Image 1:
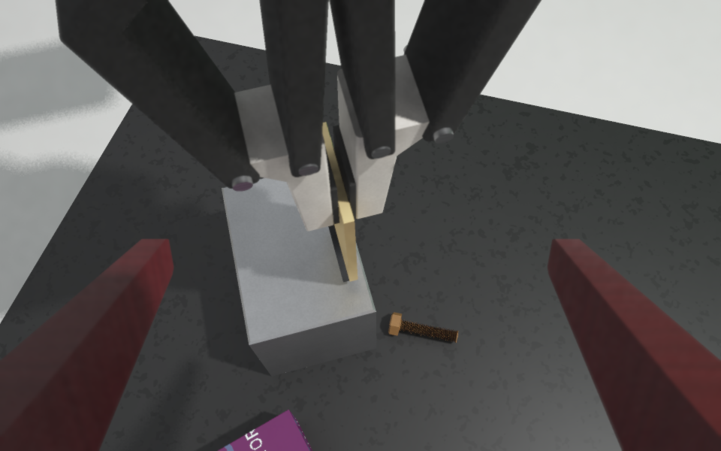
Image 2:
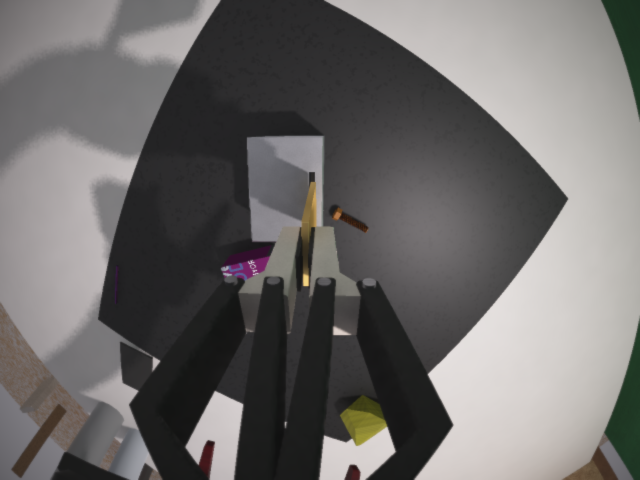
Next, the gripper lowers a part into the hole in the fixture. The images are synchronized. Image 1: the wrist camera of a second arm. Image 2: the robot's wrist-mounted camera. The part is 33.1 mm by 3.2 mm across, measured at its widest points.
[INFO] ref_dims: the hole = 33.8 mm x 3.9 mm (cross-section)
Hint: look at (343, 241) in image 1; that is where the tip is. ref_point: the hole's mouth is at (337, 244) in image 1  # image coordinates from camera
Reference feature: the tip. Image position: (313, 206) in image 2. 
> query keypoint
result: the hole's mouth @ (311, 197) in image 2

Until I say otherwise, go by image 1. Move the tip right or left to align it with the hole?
Left
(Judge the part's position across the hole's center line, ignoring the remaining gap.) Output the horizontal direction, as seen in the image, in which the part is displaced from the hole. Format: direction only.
right
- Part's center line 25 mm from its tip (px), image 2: (311, 222)
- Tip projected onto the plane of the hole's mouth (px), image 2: (314, 203)
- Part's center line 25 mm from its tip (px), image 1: (340, 217)
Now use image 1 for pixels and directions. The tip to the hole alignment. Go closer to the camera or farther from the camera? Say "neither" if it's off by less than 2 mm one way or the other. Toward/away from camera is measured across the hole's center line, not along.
Farther
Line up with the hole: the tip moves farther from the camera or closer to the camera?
Farther
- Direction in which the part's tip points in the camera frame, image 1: [0.01, 0.35, 0.93]
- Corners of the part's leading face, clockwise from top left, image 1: (328, 204), (336, 202), (357, 279), (349, 281)
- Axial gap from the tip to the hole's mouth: 9.5 mm
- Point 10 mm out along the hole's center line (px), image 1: (336, 232)
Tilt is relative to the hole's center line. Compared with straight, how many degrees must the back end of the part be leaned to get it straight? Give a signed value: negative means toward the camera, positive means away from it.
+7°
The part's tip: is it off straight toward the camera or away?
Away, by 7°.
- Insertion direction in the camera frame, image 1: [0.03, 0.46, 0.89]
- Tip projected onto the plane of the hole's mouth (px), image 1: (344, 251)
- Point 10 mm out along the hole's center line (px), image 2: (310, 200)
